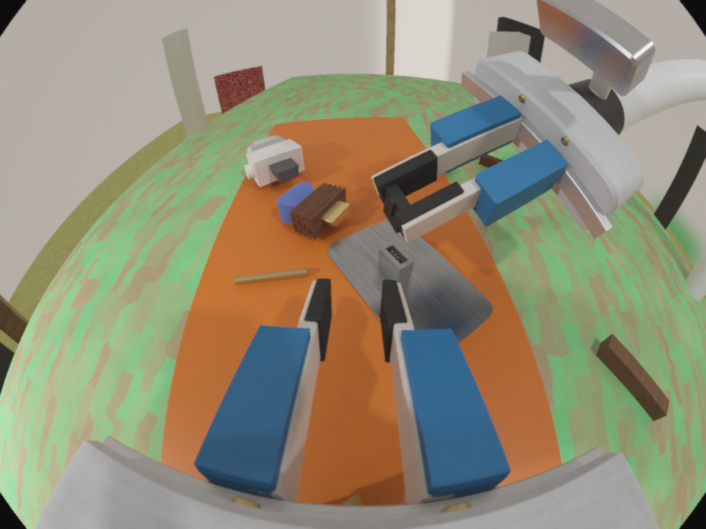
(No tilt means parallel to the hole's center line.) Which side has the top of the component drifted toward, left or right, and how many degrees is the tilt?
Right, 3.8°

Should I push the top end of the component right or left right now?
Left

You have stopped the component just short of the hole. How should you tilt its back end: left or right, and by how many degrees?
Left, 3.8°

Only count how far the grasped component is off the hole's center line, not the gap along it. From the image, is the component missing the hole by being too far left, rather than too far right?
Yes

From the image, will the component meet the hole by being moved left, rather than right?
No

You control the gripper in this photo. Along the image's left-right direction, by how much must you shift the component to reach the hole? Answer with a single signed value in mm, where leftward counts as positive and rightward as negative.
-4.1 mm

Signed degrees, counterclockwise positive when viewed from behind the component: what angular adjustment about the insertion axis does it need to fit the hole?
+8.5

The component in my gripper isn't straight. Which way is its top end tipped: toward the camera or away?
Toward the camera.

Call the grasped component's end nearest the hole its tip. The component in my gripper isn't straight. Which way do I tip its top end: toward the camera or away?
Away from the camera.

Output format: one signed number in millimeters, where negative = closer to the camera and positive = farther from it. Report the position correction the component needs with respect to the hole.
3.4

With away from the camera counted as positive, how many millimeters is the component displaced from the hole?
-3.4 mm
